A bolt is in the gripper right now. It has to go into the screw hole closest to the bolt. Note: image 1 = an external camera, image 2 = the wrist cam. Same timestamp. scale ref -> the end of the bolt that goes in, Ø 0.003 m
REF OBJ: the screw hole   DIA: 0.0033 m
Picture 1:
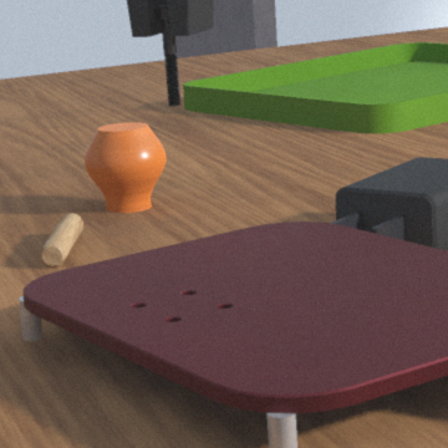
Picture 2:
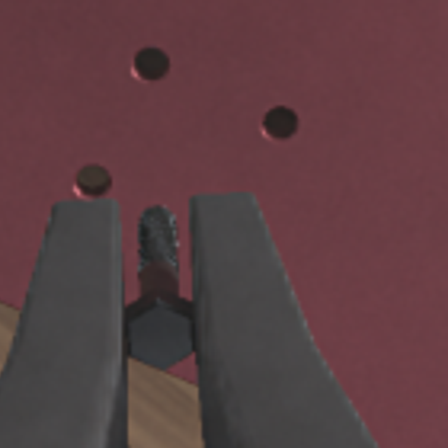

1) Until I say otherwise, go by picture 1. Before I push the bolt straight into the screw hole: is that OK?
Yes. It's lined up and straight, so slide it straight in.
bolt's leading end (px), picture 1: [174, 105]
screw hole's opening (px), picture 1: [188, 292]
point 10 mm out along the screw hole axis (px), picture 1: [185, 249]
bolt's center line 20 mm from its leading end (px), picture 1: [167, 13]
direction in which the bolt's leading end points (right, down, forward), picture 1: [0.10, 0.97, 0.22]
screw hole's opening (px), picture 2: [150, 65]
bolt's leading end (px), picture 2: [157, 222]
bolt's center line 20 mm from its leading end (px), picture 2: [160, 327]
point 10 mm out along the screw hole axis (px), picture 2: [152, 95]
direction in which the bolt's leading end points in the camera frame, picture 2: [-0.04, -0.36, 0.93]
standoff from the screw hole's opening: 42.6 mm
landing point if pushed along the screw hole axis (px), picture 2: [149, 66]
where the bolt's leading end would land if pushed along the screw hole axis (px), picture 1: [188, 292]
